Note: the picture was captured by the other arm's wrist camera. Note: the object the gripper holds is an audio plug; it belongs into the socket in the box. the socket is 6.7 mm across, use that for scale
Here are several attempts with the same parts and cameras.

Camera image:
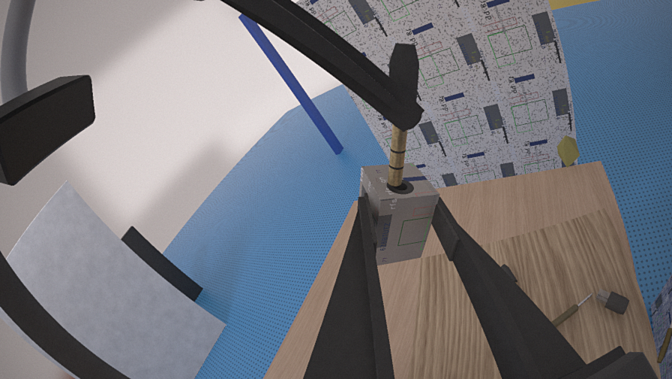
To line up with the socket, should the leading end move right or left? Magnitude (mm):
right, 3 mm

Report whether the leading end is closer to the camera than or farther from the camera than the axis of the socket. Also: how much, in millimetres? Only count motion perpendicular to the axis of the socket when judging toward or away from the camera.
closer, 1 mm
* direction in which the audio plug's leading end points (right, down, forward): [0.02, 0.83, 0.55]

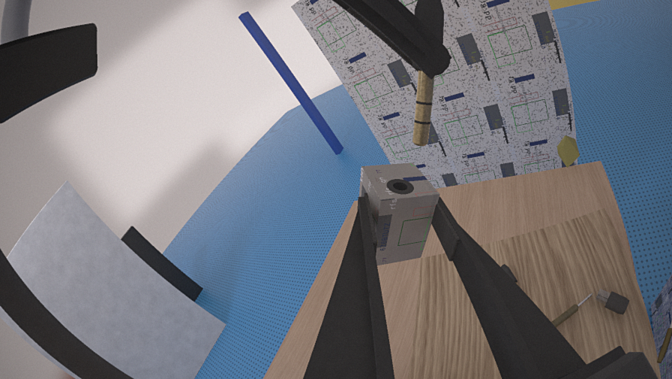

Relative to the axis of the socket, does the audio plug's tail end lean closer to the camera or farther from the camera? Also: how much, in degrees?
farther, 7.3 degrees

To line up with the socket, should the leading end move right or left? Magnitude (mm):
left, 5 mm

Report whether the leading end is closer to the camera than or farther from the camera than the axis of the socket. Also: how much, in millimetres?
closer, 3 mm
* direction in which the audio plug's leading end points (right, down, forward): [-0.02, 0.90, 0.44]

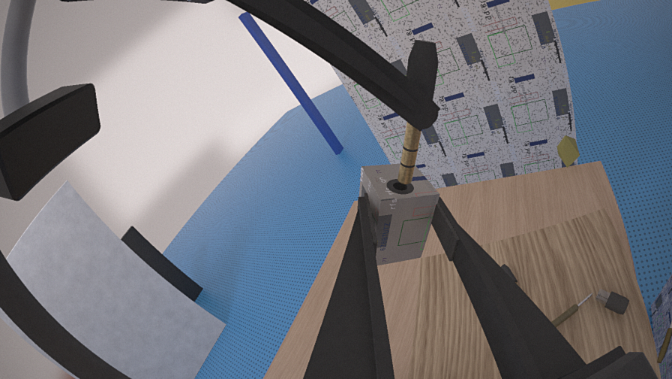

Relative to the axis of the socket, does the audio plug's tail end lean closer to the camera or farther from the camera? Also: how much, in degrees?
closer, 2.3 degrees

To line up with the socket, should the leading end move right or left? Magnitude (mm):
left, 1 mm

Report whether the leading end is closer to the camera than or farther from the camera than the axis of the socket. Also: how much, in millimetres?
closer, 1 mm
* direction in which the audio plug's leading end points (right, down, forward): [-0.02, 0.81, 0.59]

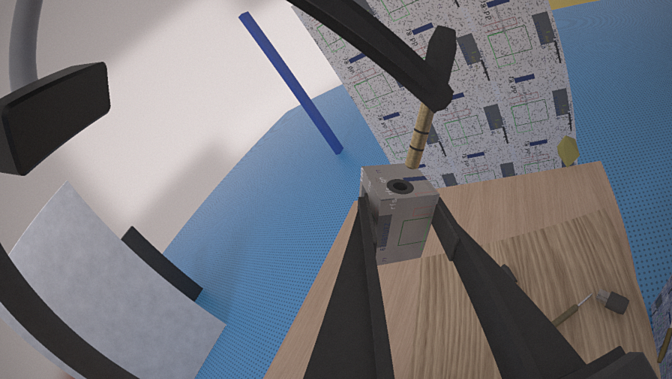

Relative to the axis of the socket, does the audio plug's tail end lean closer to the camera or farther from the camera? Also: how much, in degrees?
farther, 4.4 degrees

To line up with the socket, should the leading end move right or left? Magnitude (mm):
left, 3 mm
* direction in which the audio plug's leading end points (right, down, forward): [-0.15, 0.85, 0.51]

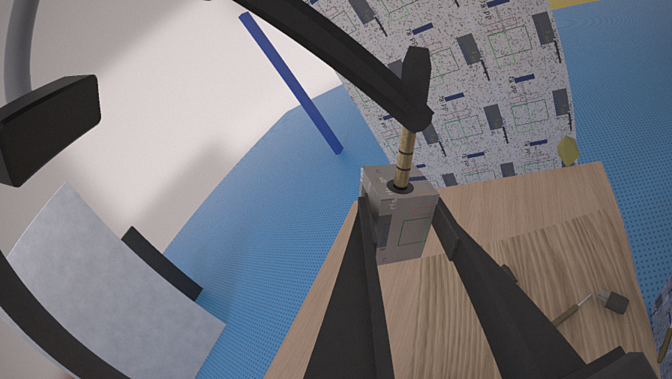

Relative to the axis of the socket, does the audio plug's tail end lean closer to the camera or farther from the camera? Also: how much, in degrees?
0.0 degrees

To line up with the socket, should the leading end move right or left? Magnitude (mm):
0 mm

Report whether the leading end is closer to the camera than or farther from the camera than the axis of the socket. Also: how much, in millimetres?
0 mm
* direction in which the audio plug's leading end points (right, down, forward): [-0.02, 0.83, 0.55]
